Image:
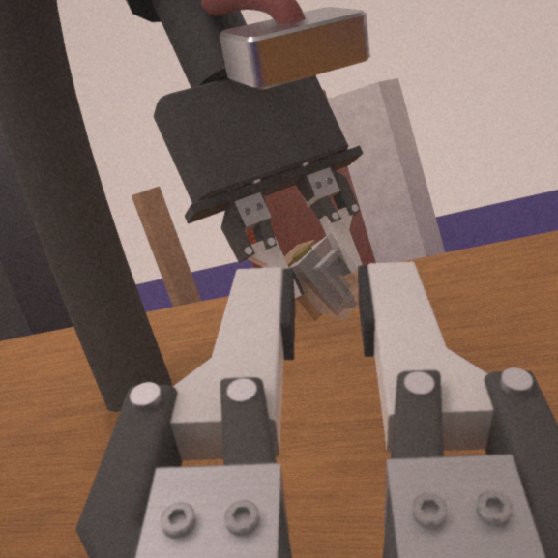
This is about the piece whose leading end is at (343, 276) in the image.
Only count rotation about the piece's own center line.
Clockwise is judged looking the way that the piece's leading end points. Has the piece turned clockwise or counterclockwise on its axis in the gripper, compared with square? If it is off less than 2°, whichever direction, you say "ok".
Clockwise
